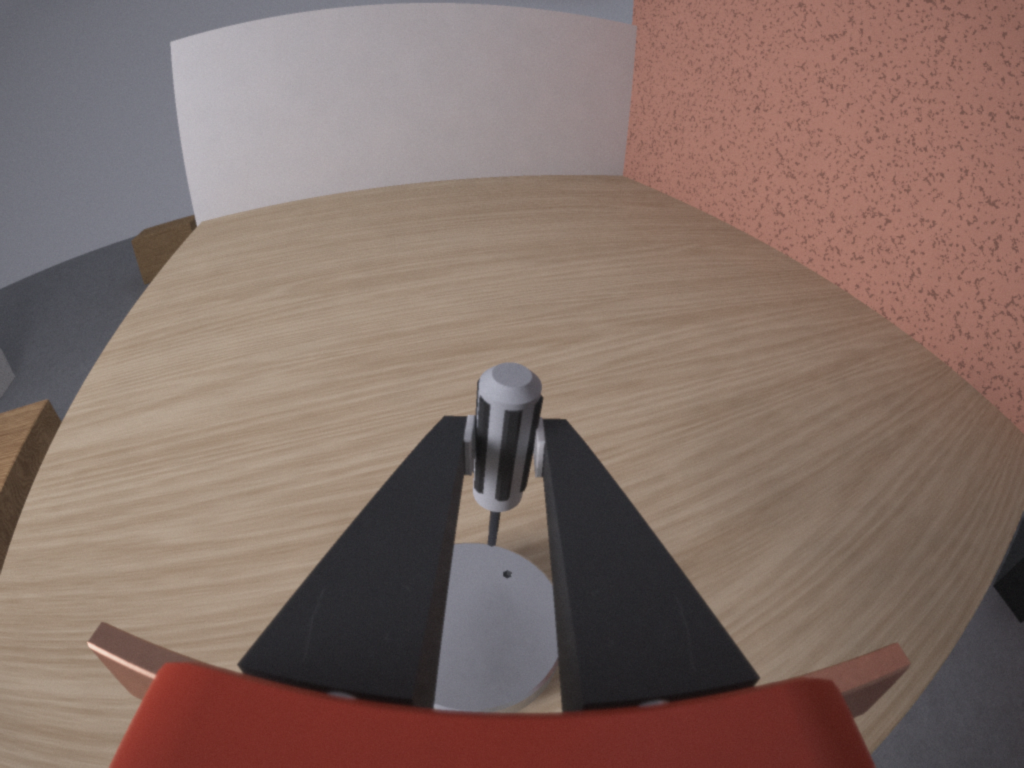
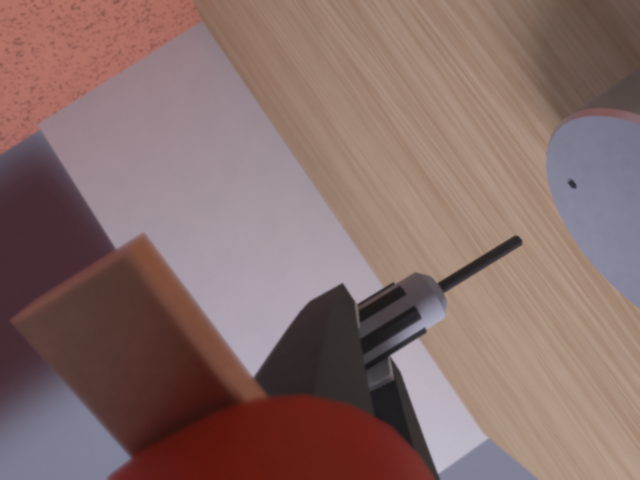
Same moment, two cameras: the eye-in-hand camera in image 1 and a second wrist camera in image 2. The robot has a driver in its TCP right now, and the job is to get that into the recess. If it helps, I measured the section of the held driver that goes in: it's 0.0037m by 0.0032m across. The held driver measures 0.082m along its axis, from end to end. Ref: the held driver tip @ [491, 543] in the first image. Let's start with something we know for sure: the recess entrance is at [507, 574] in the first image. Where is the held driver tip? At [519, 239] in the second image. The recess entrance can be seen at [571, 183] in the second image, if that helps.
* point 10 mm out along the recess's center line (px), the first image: [508, 562]
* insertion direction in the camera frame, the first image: [-0.03, 0.79, 0.61]
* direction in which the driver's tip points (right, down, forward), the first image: [-0.09, 0.77, 0.63]
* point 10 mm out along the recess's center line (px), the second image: [545, 201]
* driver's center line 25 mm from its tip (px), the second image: [452, 281]
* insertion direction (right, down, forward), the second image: [0.83, -0.55, 0.06]
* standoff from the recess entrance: 22 mm
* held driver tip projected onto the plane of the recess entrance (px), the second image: [576, 200]
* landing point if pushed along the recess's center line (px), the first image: [491, 569]

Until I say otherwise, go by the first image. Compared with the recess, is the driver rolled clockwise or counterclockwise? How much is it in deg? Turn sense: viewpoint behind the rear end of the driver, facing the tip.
Unclear from this view: probably between 11° clockwise and 19° counterclockwise. I'd look again from closer, or from another side.

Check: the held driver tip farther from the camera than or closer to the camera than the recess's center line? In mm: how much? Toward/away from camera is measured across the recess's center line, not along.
2 mm farther

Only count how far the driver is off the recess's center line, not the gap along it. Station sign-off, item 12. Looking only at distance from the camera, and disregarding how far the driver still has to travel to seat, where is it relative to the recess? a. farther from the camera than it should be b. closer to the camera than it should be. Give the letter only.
a

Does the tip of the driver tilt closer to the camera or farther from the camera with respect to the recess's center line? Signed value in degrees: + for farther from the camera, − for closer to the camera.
1

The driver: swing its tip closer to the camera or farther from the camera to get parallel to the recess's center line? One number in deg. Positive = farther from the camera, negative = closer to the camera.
-1

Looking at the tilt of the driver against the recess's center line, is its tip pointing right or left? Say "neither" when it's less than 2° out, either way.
left

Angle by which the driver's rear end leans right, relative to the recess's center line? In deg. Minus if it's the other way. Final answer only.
4

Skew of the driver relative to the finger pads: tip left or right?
left
